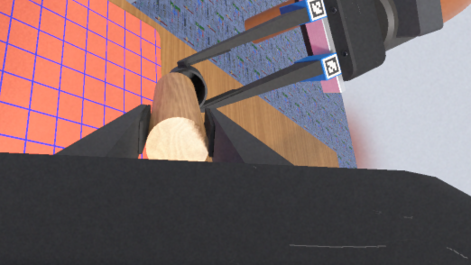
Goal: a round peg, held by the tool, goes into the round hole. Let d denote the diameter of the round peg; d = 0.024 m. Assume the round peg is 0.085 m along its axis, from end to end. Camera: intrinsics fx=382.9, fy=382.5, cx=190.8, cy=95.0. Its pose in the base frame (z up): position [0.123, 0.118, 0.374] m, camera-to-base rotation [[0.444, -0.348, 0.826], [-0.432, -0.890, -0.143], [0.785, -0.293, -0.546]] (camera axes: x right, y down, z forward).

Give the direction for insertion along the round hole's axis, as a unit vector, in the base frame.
[0.86, 0.00, -0.52]
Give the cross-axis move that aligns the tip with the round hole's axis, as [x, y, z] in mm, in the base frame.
[3.0, -2.9, 4.9]
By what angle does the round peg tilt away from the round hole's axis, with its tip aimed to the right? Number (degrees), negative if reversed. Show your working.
Tip at (174, 92)
50 mm back along its center line: (176, 118)
If it were straight, that would be at (172, 106)
The difference has a component of 3.2 px to the right
At about 2.14 px/mm, that's 3.2 / 2.14 = 1.5 mm
Its tail end leans asin(1.5 / 50) = 2° that way, so its tip points to the left
Answer: -2
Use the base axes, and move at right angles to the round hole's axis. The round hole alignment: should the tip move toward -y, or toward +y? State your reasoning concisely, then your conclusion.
Move to the right ≈ 6.4 mm, along [0.47, -0.43, 0.77]
Move toward the bottom of the picture ≈ 0.1 mm, along [-0.22, -0.90, -0.37]
y: 6.4 × -0.43 + 0.1 × -0.9 = -2.8 mm
Answer: -y
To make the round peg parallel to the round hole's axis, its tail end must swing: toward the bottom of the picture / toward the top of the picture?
Up
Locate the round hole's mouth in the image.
(185, 91)
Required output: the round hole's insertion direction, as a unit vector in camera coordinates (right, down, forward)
[-0.03, -0.15, 0.99]
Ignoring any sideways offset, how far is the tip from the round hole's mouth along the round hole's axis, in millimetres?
Unclear when looking along the axis: roughly 0 to 6 mm. A look from the side would settle it.
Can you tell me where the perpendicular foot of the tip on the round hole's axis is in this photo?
(185, 92)
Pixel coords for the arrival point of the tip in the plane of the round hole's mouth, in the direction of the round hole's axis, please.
(174, 91)
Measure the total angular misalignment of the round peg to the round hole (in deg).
7 deg
